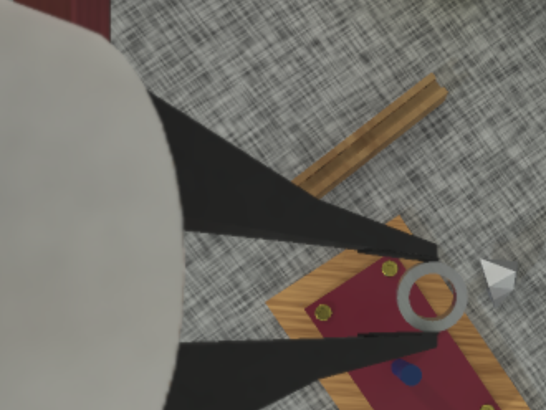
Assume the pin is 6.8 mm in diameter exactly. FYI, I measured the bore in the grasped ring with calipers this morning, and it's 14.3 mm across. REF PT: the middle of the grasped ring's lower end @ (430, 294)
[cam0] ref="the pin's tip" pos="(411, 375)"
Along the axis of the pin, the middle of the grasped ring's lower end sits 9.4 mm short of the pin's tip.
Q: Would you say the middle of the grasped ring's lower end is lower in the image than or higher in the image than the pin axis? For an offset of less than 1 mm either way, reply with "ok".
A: higher
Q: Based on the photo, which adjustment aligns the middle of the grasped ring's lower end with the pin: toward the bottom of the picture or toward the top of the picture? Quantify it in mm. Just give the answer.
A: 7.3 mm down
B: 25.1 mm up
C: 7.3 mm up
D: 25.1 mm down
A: D
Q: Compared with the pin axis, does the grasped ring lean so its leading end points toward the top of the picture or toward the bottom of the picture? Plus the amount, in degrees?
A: up, 11°
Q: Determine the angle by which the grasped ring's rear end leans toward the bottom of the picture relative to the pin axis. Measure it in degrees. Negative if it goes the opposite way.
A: 11
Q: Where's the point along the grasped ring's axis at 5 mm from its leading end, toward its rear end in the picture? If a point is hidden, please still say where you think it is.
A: (432, 296)
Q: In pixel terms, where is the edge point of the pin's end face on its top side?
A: (411, 364)
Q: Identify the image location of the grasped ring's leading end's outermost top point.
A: (431, 260)
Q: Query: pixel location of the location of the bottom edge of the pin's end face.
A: (411, 385)
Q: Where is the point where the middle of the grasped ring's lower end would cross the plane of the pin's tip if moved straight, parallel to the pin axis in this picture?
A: (426, 296)
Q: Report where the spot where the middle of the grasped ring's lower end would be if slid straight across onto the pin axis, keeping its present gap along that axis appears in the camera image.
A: (414, 377)
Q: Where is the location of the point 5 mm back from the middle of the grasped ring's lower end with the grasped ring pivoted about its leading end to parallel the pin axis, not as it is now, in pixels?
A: (432, 293)
